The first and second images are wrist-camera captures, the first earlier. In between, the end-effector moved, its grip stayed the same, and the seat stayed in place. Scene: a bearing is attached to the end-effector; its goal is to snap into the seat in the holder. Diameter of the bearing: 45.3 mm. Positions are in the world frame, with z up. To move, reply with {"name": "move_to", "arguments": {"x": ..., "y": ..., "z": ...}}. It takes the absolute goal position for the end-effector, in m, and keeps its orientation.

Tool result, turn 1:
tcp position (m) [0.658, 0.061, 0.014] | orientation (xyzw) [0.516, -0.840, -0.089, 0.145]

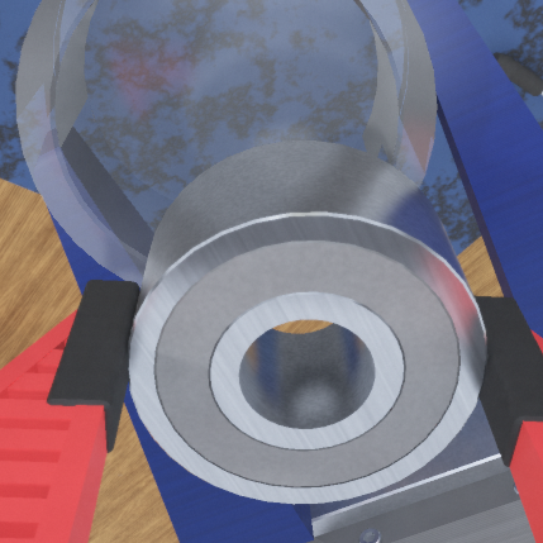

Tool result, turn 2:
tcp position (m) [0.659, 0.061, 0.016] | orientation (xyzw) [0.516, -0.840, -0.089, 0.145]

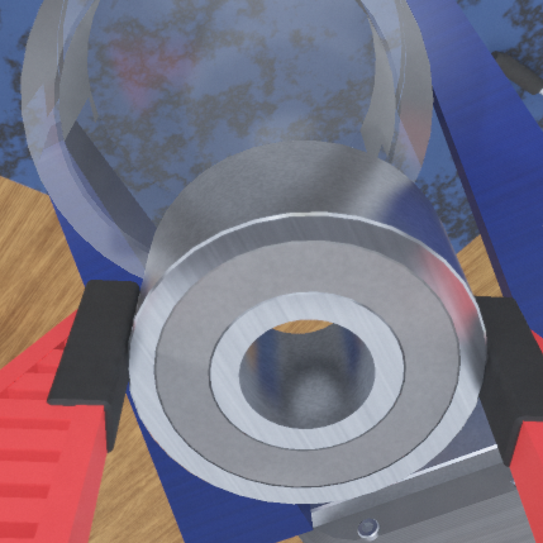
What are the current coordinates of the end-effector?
[0.659, 0.061, 0.016]
